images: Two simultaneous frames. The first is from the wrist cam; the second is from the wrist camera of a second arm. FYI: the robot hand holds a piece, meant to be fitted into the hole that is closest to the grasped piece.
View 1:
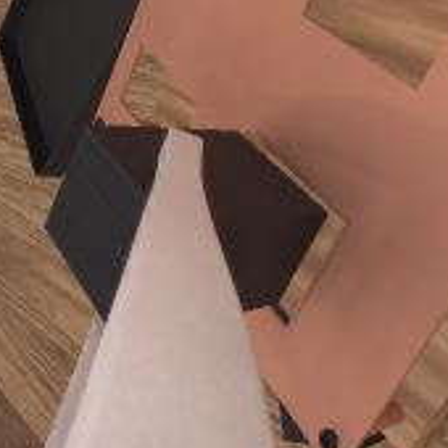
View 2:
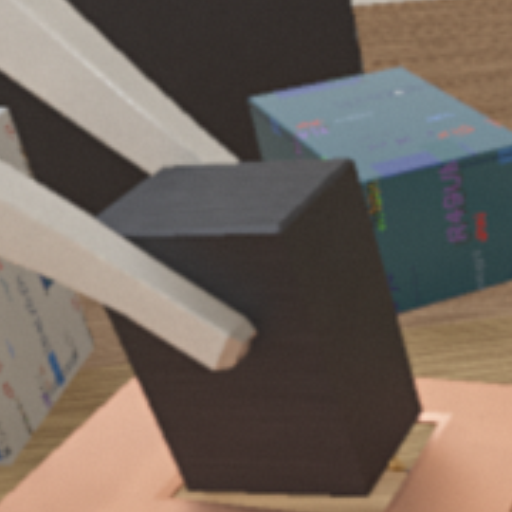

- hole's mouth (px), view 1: (264, 222)
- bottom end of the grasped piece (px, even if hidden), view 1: (258, 212)
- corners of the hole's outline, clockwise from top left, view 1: (246, 129), (343, 223), (283, 328), (201, 222)
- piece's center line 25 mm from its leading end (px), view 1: (189, 219)
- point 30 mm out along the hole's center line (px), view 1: (173, 227)
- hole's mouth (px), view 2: (308, 454)
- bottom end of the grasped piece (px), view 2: (309, 453)
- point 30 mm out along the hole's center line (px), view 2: (272, 311)
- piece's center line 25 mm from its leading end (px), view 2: (267, 335)
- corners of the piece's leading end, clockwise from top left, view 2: (259, 414), (419, 417), (367, 498), (194, 492)
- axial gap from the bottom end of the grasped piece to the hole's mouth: 1.9 mm
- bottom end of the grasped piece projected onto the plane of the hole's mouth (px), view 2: (312, 461)
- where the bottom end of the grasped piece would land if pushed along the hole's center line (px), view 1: (263, 212)

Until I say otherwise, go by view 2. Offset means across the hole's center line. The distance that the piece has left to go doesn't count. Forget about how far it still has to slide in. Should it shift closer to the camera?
No

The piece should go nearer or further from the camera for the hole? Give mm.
Further, 2.8 mm.

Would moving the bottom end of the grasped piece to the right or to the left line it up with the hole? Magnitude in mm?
0.2 mm left

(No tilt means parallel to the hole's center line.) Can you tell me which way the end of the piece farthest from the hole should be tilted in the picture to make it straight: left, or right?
Right

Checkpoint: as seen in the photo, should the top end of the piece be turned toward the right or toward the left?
right

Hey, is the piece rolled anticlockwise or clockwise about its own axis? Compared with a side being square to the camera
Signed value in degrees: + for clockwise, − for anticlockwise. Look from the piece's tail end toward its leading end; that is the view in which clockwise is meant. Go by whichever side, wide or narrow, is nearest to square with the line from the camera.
35
